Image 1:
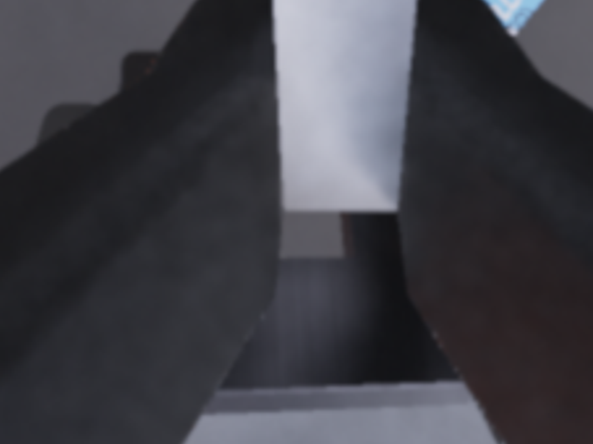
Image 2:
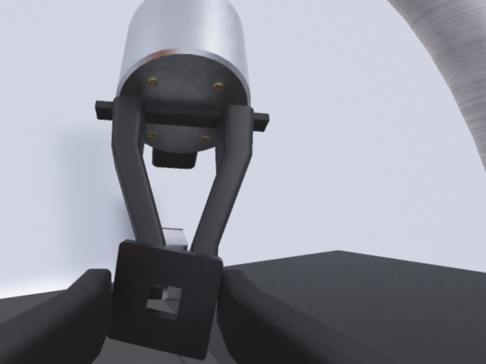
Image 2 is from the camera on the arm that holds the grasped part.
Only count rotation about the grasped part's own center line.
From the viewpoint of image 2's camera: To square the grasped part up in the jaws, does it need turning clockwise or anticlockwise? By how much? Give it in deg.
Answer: 9° anticlockwise

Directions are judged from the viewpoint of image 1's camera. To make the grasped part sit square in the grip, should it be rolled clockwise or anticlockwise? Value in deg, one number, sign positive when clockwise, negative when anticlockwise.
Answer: 9

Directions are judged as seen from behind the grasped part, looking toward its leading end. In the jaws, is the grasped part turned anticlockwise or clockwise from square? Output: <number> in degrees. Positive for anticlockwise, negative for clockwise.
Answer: -9
